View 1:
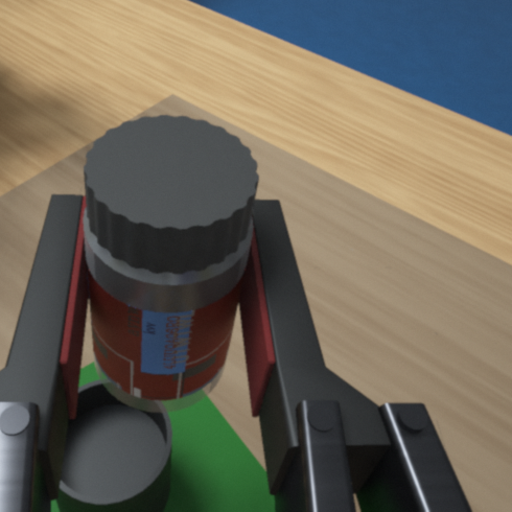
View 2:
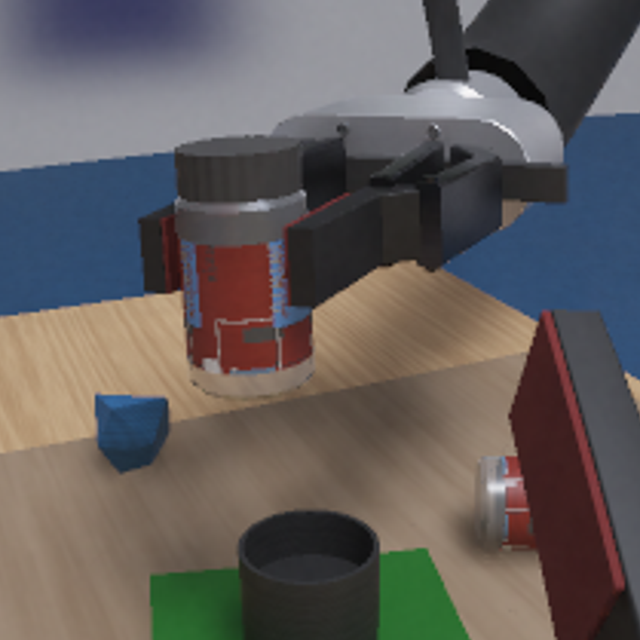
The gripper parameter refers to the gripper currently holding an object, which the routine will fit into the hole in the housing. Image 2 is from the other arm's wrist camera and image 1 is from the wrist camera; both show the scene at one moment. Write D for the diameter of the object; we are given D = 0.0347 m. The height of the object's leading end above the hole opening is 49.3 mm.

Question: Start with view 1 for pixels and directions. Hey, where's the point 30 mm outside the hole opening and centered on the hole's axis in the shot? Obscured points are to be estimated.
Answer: (102, 387)
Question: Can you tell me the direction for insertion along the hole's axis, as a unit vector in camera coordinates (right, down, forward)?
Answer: [-0.05, 0.74, 0.67]
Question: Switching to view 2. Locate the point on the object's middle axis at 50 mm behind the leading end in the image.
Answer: (240, 201)
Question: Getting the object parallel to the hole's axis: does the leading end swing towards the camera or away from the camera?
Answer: Away
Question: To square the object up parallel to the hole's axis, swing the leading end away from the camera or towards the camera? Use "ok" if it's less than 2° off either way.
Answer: ok
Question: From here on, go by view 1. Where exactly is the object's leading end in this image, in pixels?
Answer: (160, 353)
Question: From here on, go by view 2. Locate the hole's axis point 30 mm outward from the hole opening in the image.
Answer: (306, 453)
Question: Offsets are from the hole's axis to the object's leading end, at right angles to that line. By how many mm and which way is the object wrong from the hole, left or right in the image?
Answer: 14 mm left
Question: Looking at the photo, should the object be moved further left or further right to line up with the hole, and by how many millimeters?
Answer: Further right, 14 mm
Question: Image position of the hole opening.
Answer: (308, 544)
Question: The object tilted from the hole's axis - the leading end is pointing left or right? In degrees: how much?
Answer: Right, 1.2°
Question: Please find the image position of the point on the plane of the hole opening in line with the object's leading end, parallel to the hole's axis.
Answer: (259, 531)
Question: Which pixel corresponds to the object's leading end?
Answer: (252, 378)
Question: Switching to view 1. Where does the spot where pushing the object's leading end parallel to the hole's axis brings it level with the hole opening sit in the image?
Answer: (160, 439)
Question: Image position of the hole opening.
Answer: (108, 436)
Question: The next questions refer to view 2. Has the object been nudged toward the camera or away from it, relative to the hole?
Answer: Away from it
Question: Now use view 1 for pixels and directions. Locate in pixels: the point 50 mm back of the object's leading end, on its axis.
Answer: (168, 221)
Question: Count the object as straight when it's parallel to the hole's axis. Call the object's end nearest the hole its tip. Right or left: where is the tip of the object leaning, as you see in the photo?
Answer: left
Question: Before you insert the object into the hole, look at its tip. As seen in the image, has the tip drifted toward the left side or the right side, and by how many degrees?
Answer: The left side, 1.7 degrees
